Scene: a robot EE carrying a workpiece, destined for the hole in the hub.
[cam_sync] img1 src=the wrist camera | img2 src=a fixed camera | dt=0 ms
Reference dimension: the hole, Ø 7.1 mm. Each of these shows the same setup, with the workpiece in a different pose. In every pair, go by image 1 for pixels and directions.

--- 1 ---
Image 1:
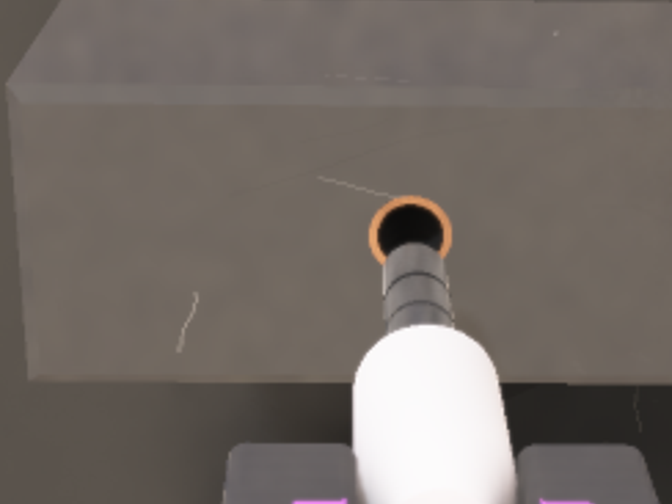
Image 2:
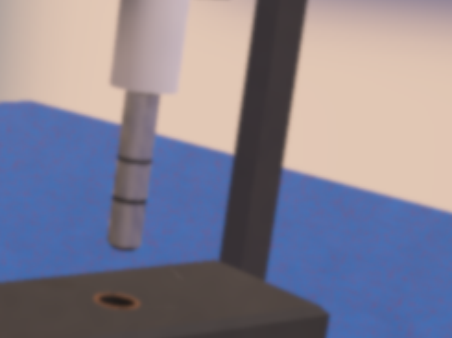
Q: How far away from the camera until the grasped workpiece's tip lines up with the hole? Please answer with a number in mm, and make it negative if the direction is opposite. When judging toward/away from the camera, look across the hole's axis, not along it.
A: 0
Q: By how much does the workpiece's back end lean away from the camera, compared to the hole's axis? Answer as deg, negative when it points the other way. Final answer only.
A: 0
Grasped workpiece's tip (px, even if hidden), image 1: [413, 270]
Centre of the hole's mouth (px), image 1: [410, 235]

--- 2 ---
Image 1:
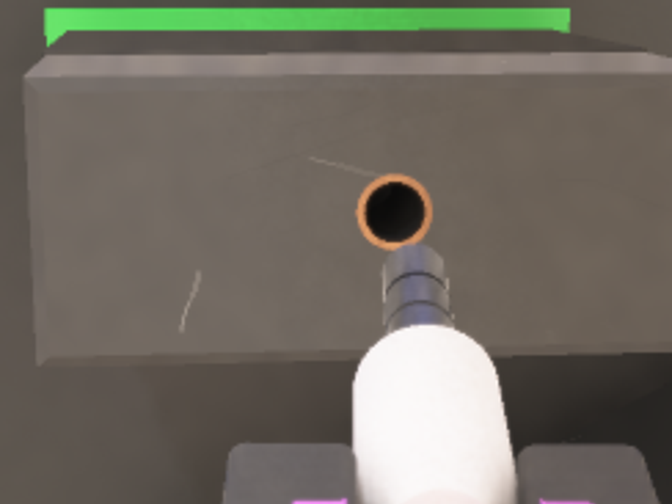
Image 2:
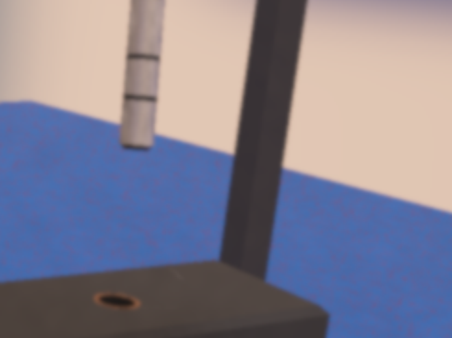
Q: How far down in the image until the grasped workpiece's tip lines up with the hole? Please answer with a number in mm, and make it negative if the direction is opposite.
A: -2
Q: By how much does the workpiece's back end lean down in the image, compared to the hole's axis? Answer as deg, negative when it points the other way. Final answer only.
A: 10
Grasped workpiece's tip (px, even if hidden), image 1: [413, 270]
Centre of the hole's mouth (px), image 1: [394, 212]

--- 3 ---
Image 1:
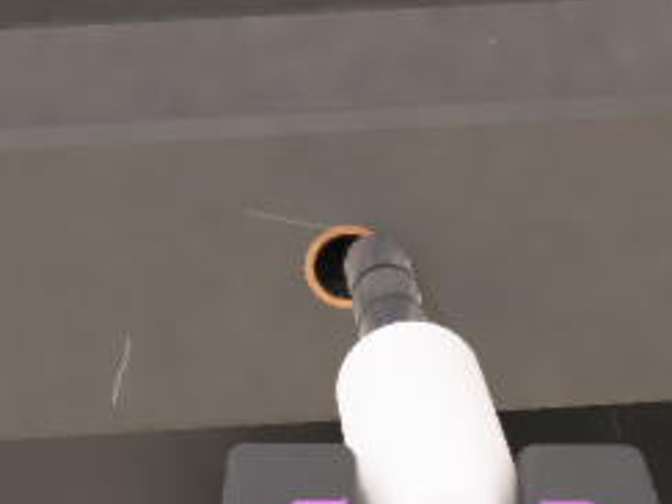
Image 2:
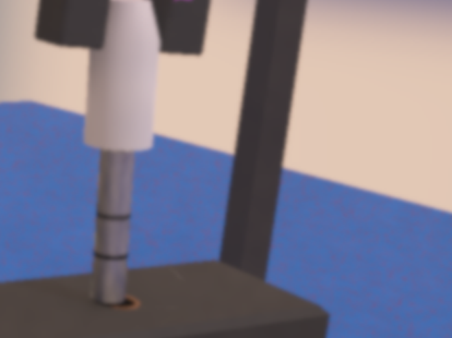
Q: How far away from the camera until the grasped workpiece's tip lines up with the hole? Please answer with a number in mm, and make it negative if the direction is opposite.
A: 0
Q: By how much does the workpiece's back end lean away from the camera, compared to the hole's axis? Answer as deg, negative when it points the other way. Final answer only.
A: 1
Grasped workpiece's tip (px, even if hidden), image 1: [375, 260]
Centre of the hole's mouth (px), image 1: [348, 266]

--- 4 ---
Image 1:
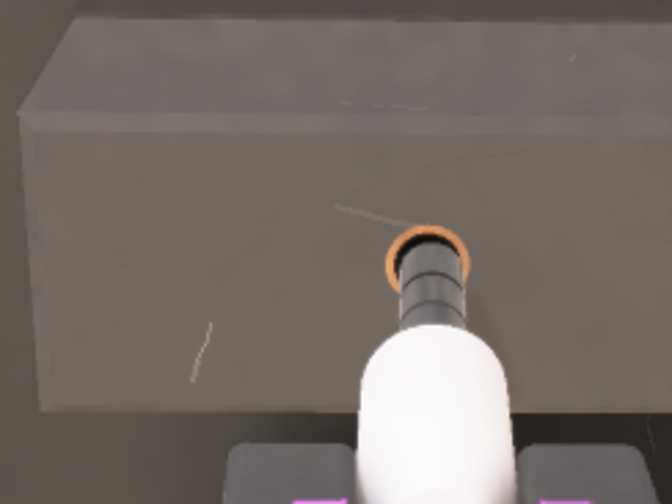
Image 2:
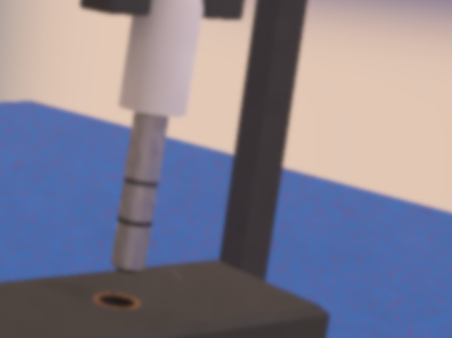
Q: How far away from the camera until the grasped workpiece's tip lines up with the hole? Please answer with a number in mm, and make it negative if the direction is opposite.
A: 2
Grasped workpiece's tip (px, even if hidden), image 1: [431, 270]
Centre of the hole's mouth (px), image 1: [427, 265]

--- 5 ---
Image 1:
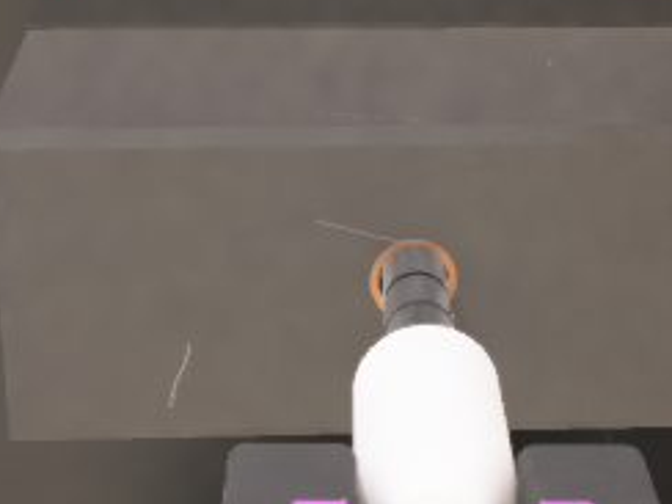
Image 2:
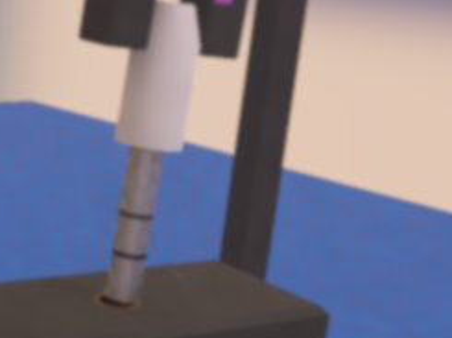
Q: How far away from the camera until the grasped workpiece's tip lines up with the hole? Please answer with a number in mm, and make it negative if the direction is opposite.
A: 1
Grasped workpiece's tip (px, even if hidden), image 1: [413, 270]
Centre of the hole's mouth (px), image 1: [413, 280]

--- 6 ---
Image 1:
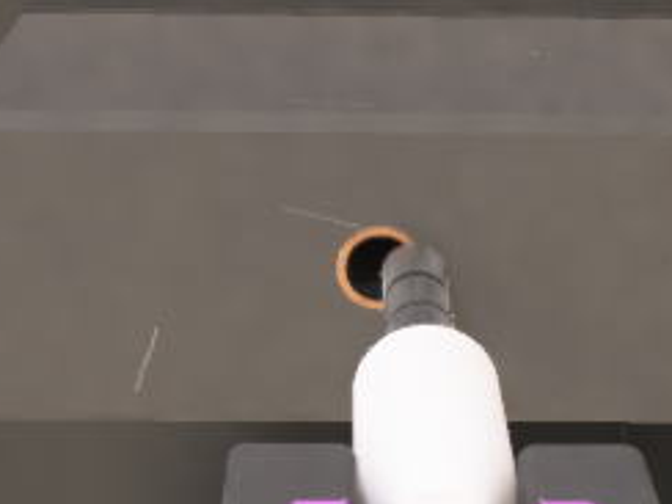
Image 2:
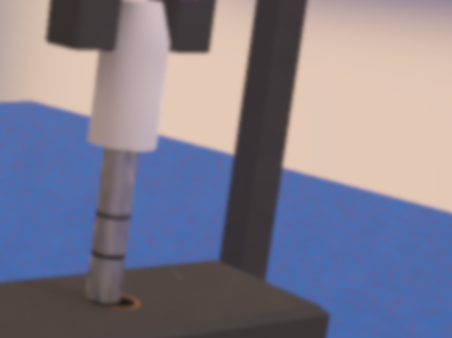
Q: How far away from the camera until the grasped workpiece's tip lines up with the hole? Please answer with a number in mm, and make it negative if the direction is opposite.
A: 0
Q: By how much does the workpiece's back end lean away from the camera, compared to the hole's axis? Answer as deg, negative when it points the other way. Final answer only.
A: 0
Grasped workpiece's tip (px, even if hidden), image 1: [413, 270]
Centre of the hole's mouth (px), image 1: [380, 268]
